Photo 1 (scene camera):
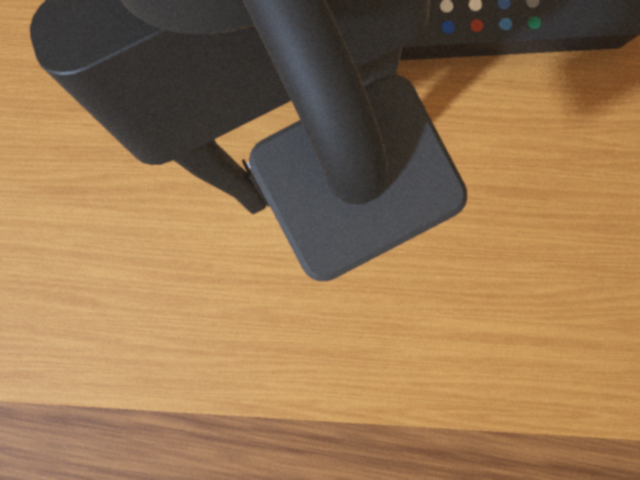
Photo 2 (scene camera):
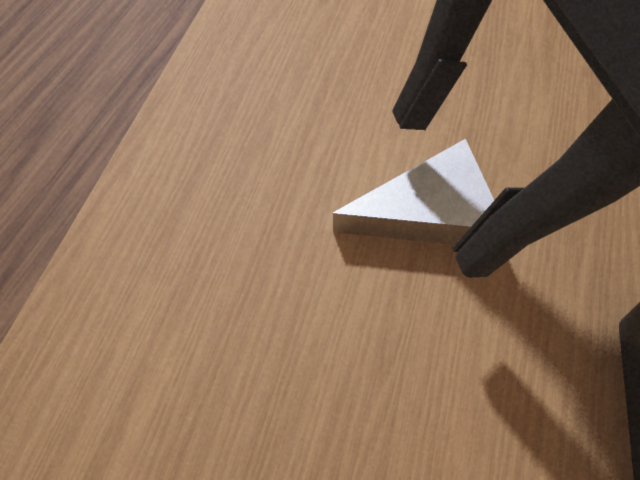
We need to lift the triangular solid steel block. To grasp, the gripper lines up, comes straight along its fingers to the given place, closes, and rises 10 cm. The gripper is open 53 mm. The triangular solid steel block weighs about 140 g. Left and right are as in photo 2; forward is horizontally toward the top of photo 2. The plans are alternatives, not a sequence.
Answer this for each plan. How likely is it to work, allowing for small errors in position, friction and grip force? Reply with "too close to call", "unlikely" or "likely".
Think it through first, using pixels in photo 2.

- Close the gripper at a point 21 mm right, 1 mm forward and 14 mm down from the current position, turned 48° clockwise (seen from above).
Open fingertips: (454, 258) and (516, 159)
Their height above the table: 14 mm
Way in: clear.
The fingers overlap it by 1 mm from their tips.
They meet a corner or a slope.
That's too steep for friction to hold.
Answer: unlikely

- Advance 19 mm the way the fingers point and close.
Open fingertips: (391, 163) and (438, 277)
Their height above the table: 11 mm
Way in: clear.
The fingers overlap it by 5 mm from their tips.
Width at the pads: 25 mm
Once gripped, the pads press on it about 20° from head-on.
Weight: about 140 g
Center of mass: (433, 202)
The pads can hold that.
Answer: likely

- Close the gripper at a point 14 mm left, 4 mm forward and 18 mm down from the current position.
Open fingertips: (373, 152) and (416, 263)
Their height above the table: 11 mm
Way in: clear.
The fingers overlap it by 5 mm from their tips.
Width at the pads: 22 mm
Once gripped, the pads press on it about 20° from head-on.
Weight: about 140 g
Center of mass: (433, 202)
The pads can hold that.
Answer: likely

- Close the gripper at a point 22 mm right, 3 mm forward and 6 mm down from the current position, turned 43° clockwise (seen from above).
Open fingertips: (466, 243) and (518, 139)
Their height above the table: 22 mm
Way in: clear.
Between the pads: nothing. They close 7 mm short of it.
Answer: unlikely

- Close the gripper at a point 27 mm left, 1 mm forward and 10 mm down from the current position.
Open fingertips: (340, 145) and (382, 260)
Their height above the table: 19 mm
Way in: clear.
Between the pads: nothing. They close 3 mm short of it.
Answer: unlikely

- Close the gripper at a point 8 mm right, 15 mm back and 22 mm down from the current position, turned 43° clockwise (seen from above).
Open fingertips: (424, 311) and (479, 202)
Their height above the table: 6 mm
Way in: a finger hits the triangular solid steel block at (490, 193).
Answer: unlikely
